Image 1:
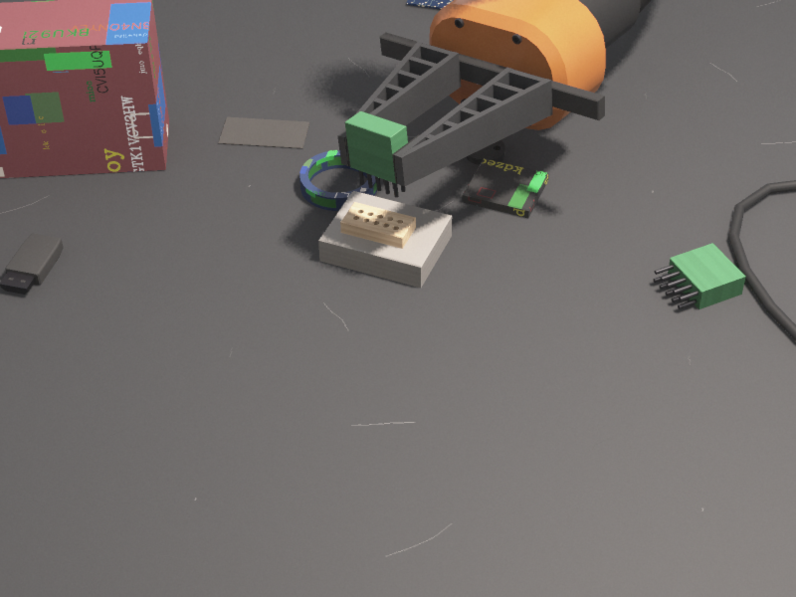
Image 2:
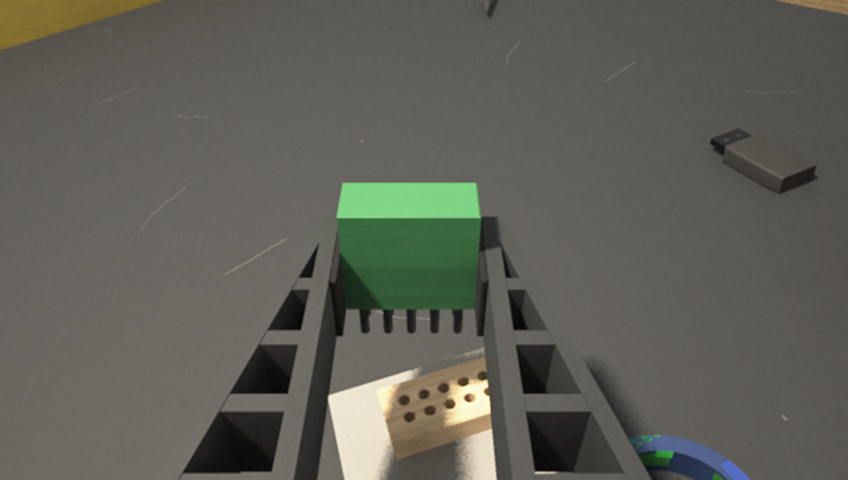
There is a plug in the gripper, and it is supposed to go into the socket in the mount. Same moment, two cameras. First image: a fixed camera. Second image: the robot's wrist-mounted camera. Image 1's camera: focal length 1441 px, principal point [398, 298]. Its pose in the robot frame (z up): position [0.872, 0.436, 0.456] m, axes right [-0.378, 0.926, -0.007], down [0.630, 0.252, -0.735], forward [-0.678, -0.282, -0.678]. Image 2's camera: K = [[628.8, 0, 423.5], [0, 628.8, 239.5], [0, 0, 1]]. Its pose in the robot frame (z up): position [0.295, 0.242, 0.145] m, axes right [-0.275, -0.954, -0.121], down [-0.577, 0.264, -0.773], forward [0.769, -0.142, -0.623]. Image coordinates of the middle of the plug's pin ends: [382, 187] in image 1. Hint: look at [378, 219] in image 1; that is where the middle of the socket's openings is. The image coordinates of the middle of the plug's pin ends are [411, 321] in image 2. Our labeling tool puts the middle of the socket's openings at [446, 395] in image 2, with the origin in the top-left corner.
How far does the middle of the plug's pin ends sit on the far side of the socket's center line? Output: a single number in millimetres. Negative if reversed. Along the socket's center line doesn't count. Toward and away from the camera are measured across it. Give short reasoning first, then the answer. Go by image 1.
Image 1: bottom at [382, 187], socket at [378, 219]
Image 2: bottom at [411, 321], socket at [446, 395]
Let g be the gap along the axis, d the offset away from image 1's camera, and s the offset to the right in image 1
s ≈ 2.5 mm
In image 1 it looks 14.6 mm out along the axis: 0.77 g + 0.64 d = 14.6
In image 2 it looks 17.0 mm out along the axis: 0.61 g - 0.66 d - 0.44 s = 17.0
Solving: g = 23.6 mm, d = -5.6 mm
Answer: -5.6
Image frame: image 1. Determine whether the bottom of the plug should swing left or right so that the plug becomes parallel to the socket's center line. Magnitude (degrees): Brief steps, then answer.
Bottom at [382, 187]
30 mm back along its center line: [376, 131]
If it were straight, that would be at [381, 134]
The difference has a component of 5.7 px left
At about 2.24 px/mm, that's 5.7 / 2.24 = 2.5 mm
Its rear end leans asin(2.5 / 30) = 5° that way, so its bottom points right
Answer: Left, 5°
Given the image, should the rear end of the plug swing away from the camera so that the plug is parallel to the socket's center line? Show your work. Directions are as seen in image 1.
Bottom at [382, 187]
30 mm back along its center line: [376, 131]
If it were straight, that would be at [381, 134]
The difference has a component of 3.5 px away from the camera
At about 1.33 px/mm, that's 3.5 / 1.33 = 2.6 mm
Its rear end leans asin(2.6 / 30) = 5° that way, so its bottom points toward the camera
Answer: No
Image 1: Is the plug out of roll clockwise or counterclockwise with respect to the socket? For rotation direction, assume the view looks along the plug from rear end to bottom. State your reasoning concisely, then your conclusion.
Across its bottom, its midline runs from [364, 180] to [401, 194]
Matched to the socket, that would run from [360, 184] to [405, 190]
So it's rolled about 16° clockwise
Answer: Clockwise
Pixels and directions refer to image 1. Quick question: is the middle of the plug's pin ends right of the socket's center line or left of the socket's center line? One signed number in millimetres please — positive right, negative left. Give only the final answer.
2.5
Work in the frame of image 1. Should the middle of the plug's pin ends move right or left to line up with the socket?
Left
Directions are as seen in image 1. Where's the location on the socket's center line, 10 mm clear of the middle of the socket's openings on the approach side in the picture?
[377, 202]
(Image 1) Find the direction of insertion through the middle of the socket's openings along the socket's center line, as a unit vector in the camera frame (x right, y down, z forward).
[0.01, 0.73, 0.68]
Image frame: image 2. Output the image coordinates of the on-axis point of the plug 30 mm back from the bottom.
[409, 215]
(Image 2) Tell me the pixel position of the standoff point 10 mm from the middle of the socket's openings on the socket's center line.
[442, 368]
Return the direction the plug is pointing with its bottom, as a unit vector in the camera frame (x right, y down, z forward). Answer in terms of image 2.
[0.00, 0.77, 0.64]
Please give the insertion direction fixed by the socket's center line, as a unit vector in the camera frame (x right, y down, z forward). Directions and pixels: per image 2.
[0.12, 0.77, 0.62]
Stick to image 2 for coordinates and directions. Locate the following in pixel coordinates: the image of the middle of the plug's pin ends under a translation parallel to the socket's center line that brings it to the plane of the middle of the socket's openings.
[424, 387]
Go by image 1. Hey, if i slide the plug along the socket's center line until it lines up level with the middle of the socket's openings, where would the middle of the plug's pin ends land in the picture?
[383, 226]
